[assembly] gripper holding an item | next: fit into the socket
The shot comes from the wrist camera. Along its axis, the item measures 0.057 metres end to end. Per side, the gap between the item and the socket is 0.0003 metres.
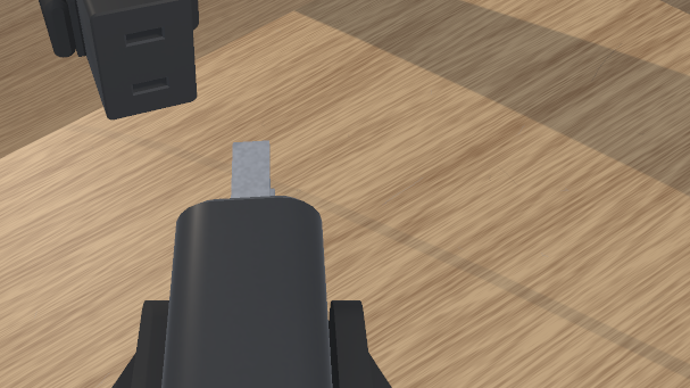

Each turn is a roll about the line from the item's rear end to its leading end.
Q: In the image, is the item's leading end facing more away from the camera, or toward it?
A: away

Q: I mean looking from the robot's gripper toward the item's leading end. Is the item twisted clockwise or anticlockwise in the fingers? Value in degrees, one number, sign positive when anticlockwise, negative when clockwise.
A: 6

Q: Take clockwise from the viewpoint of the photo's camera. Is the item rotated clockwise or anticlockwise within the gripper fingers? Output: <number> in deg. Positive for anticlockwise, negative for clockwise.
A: 6

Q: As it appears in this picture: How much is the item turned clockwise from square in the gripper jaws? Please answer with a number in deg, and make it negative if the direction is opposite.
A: -6

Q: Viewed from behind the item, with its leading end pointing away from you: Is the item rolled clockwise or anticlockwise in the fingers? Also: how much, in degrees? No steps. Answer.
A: 6° anticlockwise
